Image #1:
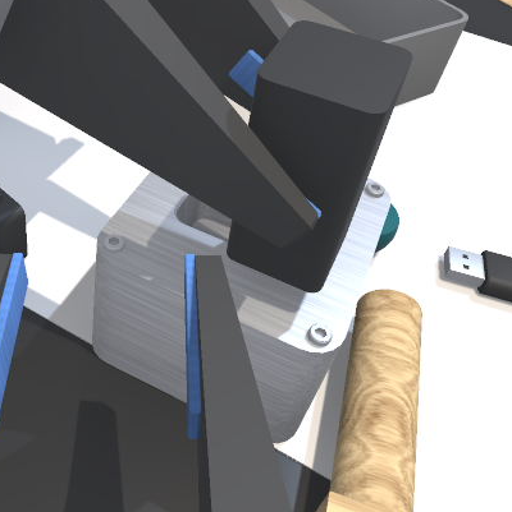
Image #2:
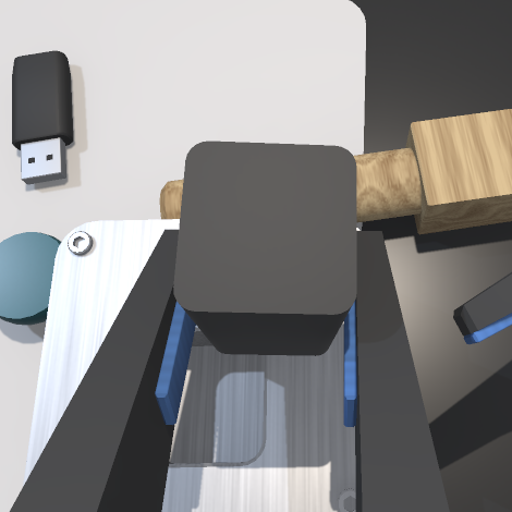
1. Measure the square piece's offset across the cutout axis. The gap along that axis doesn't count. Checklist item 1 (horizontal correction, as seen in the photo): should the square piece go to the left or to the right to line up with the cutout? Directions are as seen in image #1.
Left
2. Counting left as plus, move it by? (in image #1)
15 mm
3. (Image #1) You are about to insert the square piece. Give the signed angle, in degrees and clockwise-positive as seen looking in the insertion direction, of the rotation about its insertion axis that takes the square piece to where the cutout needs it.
-2°
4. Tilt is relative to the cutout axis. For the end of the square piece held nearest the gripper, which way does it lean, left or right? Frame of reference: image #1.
left
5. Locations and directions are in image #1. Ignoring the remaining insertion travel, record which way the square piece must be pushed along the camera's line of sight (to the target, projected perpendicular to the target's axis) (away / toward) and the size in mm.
Away, 19 mm
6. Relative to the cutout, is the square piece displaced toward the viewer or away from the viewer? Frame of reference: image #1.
Toward the viewer
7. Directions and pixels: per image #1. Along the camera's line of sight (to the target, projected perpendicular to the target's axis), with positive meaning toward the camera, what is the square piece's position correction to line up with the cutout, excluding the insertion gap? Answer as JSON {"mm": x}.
{"mm": -19}
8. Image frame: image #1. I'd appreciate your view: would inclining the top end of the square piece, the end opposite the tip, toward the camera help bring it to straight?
No
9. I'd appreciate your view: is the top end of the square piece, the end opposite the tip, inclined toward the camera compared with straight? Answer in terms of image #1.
Yes
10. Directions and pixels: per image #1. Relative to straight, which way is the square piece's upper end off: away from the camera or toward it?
Its upper end is off toward the camera.
